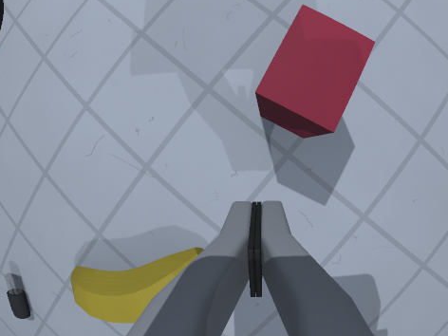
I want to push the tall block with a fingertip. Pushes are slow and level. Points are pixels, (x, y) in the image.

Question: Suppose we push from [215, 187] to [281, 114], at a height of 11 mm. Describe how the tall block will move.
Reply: It slides along with almost no turn.
